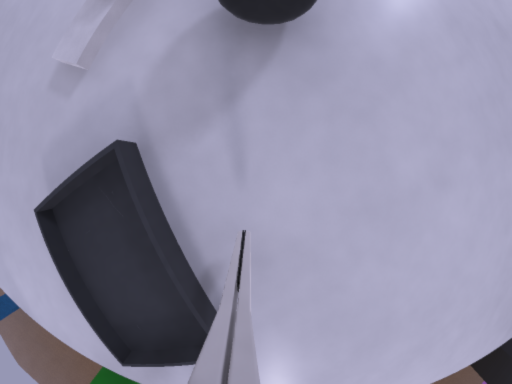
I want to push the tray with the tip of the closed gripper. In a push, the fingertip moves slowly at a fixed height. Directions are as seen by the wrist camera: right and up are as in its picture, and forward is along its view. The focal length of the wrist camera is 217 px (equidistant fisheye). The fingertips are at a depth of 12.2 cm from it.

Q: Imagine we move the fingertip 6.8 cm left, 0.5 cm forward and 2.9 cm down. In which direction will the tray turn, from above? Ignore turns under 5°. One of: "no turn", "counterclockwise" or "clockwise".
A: no turn

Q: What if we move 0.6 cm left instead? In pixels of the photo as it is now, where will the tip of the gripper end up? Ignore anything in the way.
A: (233, 235)

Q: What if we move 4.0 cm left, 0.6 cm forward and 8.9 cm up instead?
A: (184, 94)

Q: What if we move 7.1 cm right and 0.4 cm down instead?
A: (360, 238)
